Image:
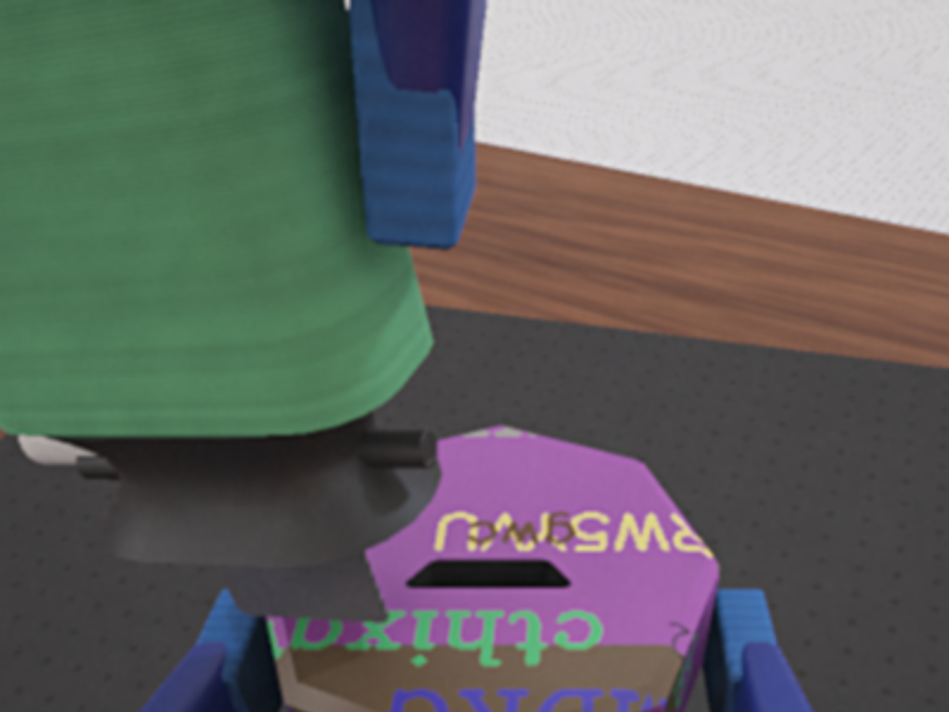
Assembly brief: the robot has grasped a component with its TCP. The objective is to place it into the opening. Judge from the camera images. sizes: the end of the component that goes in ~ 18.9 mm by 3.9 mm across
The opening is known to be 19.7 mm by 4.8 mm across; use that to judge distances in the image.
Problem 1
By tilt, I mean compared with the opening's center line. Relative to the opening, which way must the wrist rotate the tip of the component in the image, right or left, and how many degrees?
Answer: Left, 5.3 degrees
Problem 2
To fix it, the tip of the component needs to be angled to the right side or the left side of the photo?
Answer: It needs to be angled to the left side.
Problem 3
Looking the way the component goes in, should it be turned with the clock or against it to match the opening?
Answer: Against it
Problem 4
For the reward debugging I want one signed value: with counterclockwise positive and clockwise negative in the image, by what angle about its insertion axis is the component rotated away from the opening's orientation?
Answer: -12.3°
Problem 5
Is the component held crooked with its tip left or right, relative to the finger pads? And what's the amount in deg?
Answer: 12.5° right
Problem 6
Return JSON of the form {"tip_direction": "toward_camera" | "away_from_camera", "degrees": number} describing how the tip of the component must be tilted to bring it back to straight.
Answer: {"tip_direction": "away_from_camera", "degrees": 9.1}
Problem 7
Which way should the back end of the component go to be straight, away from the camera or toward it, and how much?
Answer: Toward the camera, 9.1 degrees.
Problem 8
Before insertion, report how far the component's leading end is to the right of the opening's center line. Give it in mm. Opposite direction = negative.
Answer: -19.6
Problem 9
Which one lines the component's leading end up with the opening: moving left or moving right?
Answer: right
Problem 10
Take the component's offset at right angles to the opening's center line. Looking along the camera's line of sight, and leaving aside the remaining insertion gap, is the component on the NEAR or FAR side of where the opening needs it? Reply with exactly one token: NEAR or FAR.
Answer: NEAR
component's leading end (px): [320, 607]
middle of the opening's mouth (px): [489, 573]
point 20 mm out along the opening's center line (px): [474, 437]
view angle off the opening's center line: 44.2°
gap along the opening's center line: 1.4 mm
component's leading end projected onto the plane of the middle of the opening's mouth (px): [323, 615]
